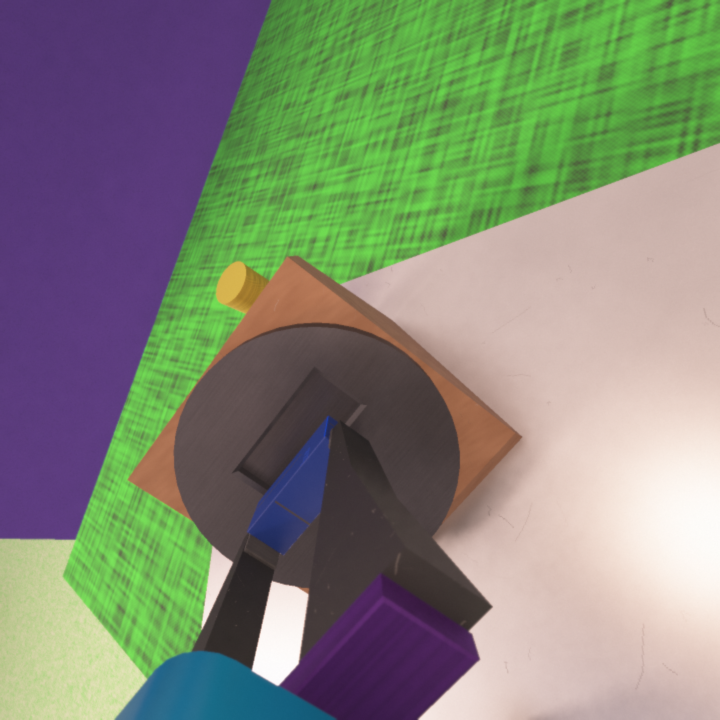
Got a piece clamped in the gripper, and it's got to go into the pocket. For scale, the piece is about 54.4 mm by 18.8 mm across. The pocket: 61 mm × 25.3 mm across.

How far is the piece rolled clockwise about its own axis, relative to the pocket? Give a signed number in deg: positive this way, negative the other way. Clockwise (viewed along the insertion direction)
0

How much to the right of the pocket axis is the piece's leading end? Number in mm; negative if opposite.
8.3

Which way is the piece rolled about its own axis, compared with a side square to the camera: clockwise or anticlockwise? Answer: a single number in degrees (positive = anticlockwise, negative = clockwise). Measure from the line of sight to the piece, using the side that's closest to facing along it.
-25

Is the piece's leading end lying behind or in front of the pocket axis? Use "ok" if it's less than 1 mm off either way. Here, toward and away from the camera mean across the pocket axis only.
behind

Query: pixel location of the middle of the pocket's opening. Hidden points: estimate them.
(297, 440)

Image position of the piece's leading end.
(309, 470)

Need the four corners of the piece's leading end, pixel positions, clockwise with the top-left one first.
(328, 414), (362, 439), (291, 523), (258, 501)

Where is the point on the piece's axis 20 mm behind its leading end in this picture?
(304, 493)

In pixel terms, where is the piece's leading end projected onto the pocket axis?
(297, 442)

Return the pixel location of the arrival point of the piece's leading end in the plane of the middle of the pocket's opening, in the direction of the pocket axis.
(309, 467)
